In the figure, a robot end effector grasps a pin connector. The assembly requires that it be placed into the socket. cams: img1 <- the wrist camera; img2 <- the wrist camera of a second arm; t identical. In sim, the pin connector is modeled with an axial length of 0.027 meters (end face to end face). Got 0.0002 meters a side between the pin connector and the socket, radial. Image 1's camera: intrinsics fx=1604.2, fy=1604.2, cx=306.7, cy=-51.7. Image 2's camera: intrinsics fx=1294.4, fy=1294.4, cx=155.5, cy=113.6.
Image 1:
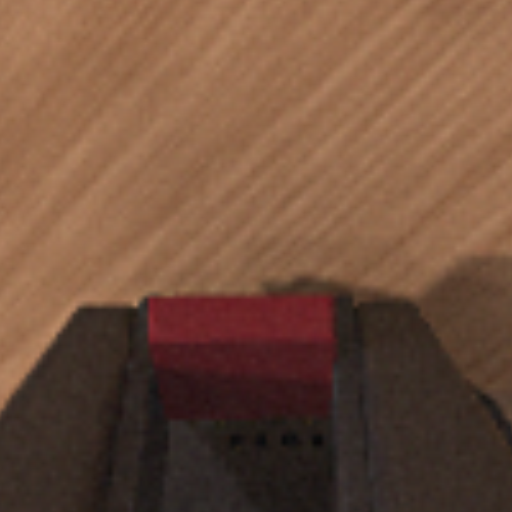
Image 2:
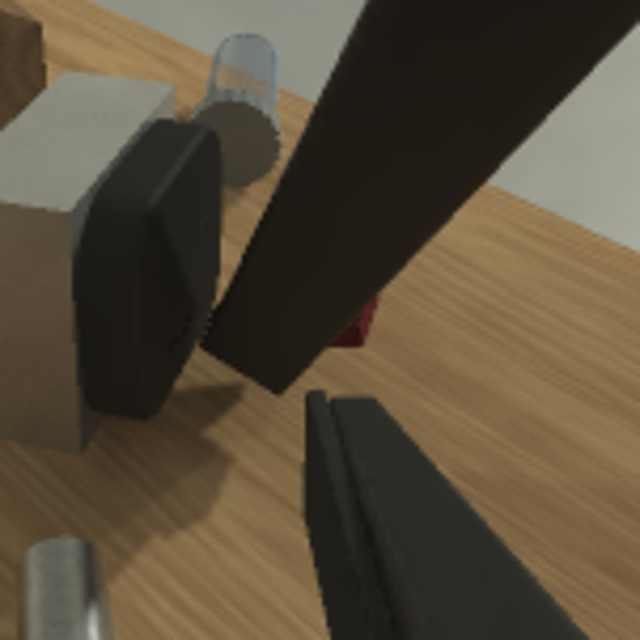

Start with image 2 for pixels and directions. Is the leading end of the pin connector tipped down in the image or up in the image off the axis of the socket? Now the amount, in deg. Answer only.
12 degrees down
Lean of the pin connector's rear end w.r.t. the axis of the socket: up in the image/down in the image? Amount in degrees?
12 degrees up
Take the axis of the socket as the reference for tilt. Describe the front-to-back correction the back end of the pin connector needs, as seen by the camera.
Leaning away from the camera
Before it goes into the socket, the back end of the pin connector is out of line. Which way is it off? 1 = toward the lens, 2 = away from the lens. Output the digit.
1
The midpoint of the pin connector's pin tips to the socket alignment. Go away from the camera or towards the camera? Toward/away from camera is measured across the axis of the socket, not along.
Towards
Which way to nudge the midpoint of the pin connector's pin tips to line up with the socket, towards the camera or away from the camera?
Towards
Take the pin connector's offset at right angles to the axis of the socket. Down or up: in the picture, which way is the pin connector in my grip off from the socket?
up
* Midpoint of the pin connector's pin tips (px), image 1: (250, 420)
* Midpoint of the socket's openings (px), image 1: (290, 439)
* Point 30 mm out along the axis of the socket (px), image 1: (289, 232)
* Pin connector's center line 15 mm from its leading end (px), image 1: (245, 367)
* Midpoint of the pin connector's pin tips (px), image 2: (208, 321)
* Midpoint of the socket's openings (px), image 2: (183, 329)
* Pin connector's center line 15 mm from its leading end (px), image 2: (296, 316)
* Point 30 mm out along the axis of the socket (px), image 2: (369, 364)
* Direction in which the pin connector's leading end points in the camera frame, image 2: [-0.91, 0.12, 0.40]
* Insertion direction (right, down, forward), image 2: [-0.94, -0.12, 0.31]
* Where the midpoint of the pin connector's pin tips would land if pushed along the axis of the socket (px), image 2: (190, 318)
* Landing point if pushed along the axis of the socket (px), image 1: (251, 439)
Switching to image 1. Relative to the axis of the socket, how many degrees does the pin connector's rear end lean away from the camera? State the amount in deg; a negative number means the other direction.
-15
